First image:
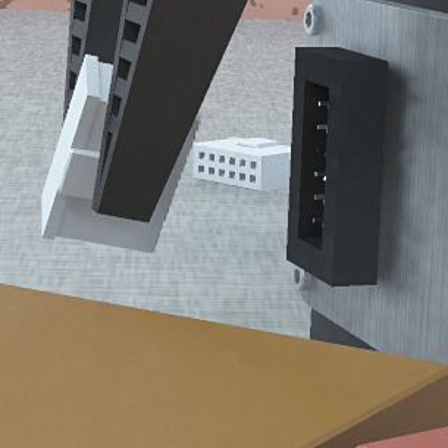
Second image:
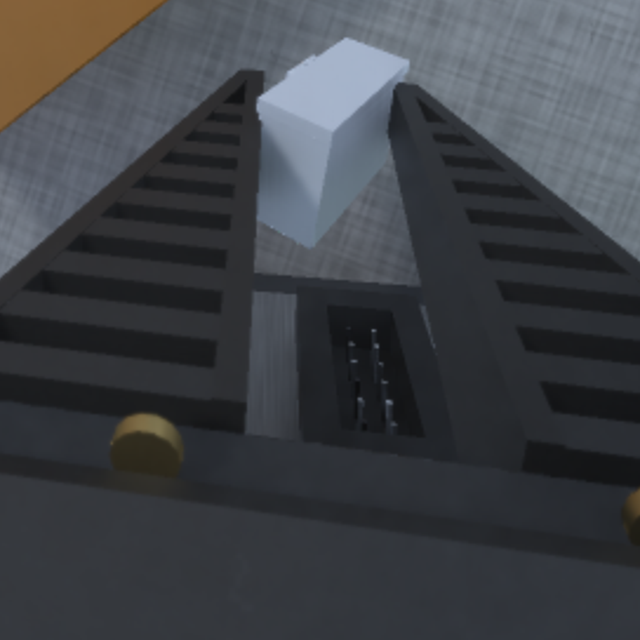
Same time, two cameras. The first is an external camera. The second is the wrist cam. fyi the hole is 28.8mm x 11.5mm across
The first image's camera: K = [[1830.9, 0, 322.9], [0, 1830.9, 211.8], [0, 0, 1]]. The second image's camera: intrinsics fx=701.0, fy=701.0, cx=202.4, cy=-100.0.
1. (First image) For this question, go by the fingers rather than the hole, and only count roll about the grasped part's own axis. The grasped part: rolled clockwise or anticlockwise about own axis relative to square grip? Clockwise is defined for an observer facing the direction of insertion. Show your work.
Across its leading end, its midline runs from [151, 233] to [199, 101]
Square in the fingers, that would run from [156, 251] to [193, 86]
So it's rolled about 29° clockwise
Answer: Clockwise

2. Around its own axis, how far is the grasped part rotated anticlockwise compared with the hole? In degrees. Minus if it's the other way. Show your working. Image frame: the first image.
Across its leading end, its midline runs from [151, 233] to [199, 101]
Matched to the hole, that would run from [156, 250] to [193, 86]
So it's rolled about 29° clockwise
Answer: -29

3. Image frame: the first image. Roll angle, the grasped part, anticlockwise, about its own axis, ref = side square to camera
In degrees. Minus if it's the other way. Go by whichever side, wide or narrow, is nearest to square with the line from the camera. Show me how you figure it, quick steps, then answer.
Across its leading end, its midline runs from [151, 233] to [199, 101]
Square to the camera, that would run from [158, 252] to [191, 85]
So it's rolled about 36° clockwise
Answer: -36

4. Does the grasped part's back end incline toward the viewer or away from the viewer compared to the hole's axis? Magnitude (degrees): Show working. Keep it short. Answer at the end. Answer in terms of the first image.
If it were straight, the grasped part would be seen about 72° from end-on
It's seen about 78° from end-on
Its back end leans 78 - 72 = 6° away from the viewer, so its leading end points toward the viewer
Answer: Away, 6 degrees

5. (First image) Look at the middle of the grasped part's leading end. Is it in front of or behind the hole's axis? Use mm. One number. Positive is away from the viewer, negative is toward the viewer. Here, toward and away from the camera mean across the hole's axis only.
-8.7

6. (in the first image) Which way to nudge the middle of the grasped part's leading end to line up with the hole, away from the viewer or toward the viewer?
Away

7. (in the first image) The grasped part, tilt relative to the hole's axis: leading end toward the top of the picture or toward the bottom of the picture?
Down

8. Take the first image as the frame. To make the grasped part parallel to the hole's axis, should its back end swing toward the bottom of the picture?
Yes
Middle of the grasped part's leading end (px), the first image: [175, 169]
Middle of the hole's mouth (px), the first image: [313, 164]
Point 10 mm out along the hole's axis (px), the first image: [260, 165]
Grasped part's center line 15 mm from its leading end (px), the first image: [86, 151]
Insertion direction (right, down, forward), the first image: [0.92, -0.03, 0.38]
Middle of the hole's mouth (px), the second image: [369, 362]
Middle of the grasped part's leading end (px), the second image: [320, 186]
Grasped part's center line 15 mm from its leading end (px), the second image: [336, 101]
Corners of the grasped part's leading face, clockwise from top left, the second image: [243, 213], [327, 136], [385, 163], [310, 251]
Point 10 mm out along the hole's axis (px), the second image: [371, 300]
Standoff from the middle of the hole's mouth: 28.3 mm
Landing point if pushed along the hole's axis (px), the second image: [314, 362]
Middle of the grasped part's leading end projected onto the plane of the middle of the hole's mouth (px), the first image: [332, 165]

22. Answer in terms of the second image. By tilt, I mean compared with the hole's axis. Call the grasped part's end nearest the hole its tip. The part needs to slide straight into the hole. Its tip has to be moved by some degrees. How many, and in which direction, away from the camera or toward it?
10 degrees, toward the camera.

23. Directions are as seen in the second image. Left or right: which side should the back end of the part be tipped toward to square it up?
Left

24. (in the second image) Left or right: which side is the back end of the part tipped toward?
Right
